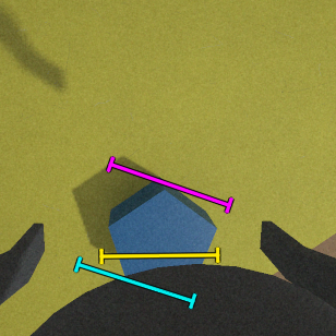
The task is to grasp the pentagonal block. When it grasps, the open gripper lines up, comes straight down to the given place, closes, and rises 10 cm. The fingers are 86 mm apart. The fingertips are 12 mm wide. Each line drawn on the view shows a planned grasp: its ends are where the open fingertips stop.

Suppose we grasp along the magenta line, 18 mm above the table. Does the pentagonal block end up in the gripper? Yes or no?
No
